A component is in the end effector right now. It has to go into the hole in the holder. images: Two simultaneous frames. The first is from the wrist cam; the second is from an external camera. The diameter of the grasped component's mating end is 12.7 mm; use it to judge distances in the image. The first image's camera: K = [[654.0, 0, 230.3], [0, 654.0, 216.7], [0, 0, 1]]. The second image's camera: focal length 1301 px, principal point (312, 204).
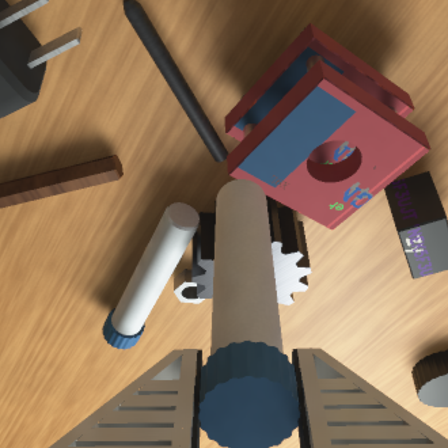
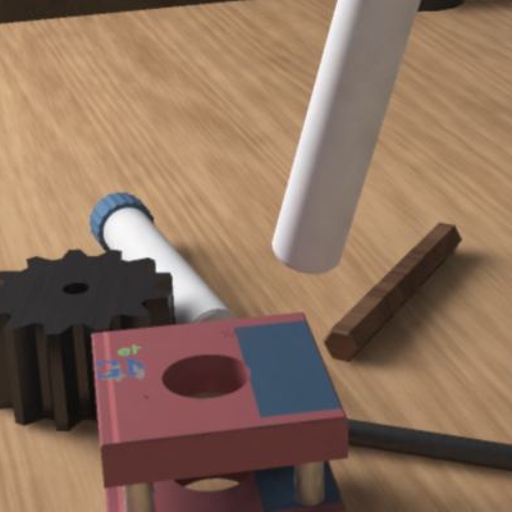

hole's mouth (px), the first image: (334, 162)
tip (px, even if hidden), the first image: (241, 200)
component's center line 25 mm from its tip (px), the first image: (243, 250)
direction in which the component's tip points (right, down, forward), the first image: [0.00, -0.47, 0.88]
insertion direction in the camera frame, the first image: [-0.04, -0.71, 0.70]
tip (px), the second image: (305, 255)
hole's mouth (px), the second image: (206, 375)
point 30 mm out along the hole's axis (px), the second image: (197, 214)
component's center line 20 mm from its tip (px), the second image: (332, 162)
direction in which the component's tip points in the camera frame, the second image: [-0.23, 0.82, 0.52]
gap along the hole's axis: 13.5 mm
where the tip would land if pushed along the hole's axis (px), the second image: (306, 321)
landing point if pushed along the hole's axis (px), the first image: (238, 165)

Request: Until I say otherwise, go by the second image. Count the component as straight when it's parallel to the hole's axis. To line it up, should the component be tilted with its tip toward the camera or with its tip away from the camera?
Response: Tilt it 11° with its tip toward the camera.

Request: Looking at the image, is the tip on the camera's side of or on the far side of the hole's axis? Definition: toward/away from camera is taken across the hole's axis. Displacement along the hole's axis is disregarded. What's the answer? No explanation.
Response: far side

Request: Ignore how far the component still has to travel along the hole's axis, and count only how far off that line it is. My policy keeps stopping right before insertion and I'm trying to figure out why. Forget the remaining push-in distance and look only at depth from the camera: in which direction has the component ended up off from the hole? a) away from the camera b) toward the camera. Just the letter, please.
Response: a

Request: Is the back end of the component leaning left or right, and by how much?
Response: Right, 14°

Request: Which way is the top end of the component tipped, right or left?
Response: It's tipped right.

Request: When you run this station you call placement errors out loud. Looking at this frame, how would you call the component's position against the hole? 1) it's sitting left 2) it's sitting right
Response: 2

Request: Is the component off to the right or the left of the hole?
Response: It's off to the right.
